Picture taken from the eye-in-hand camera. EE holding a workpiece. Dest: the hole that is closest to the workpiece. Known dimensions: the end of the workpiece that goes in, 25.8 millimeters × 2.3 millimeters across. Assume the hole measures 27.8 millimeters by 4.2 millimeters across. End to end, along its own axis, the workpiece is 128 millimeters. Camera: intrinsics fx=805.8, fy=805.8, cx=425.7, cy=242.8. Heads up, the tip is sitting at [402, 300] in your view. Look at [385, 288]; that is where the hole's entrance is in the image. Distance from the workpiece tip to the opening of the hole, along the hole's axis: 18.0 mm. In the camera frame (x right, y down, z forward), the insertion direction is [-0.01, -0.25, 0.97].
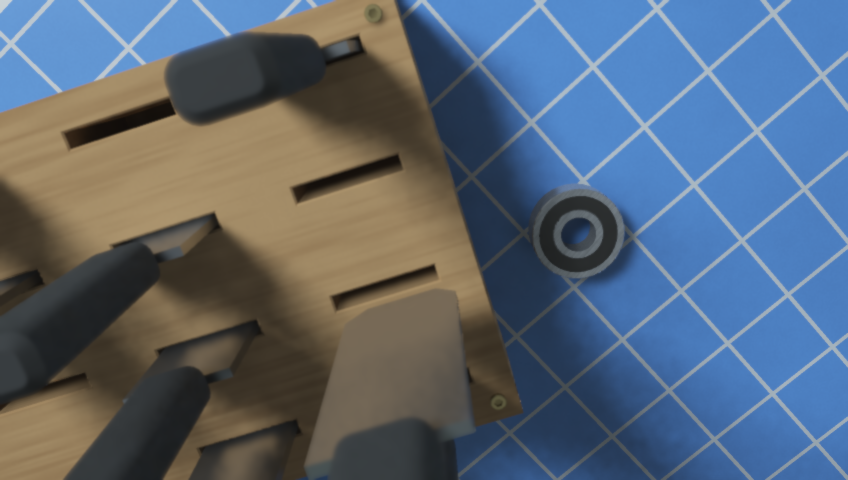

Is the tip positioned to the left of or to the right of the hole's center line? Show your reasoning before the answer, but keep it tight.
Tip at [402, 300], hole at [385, 288]
Gap along the axis ≈ 18.0 mm
Pushed straight in, it lands at [403, 278]
Its miss has a component of 17.3 px right
Scale that way ≈ 3.93 px/mm
Offset = 17.3 / 3.93 = 4.4 mm
Final answer: Right

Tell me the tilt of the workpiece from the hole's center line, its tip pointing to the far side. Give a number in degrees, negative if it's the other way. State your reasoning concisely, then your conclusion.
Tip at [402, 300]
50 mm back along its center line: [394, 392]
If it were straight, that would be at [396, 392]
The difference has a component of 0.1 px to the far side
At about 5.35 px/mm, that's 0.1 / 5.35 = 0.0 mm
Its tail end leans asin(0.0 / 50) = 0° that way
Final answer: 0

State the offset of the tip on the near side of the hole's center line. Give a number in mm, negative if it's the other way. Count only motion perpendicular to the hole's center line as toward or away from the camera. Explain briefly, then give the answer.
Tip at [402, 300], hole at [385, 288]
Gap along the axis ≈ 18.0 mm
Pushed straight in, it lands at [403, 278]
Its miss has a component of 11.9 px to the near side
Scale that way ≈ 3.75 px/mm
Offset = 11.9 / 3.75 = 3.2 mm
Final answer: 3.2

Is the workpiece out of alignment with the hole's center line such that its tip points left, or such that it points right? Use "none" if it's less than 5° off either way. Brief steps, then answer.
Tip at [402, 300]
50 mm back along its center line: [394, 392]
If it were straight, that would be at [396, 392]
The difference has a component of 2.1 px left
At about 5.79 px/mm, that's 2.1 / 5.79 = 0.4 mm
Its tail end leans asin(0.4 / 50) = 0° that way
Final answer: none

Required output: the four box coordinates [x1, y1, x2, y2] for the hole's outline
[331, 265, 439, 311]

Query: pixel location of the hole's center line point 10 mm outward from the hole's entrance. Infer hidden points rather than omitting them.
[383, 301]
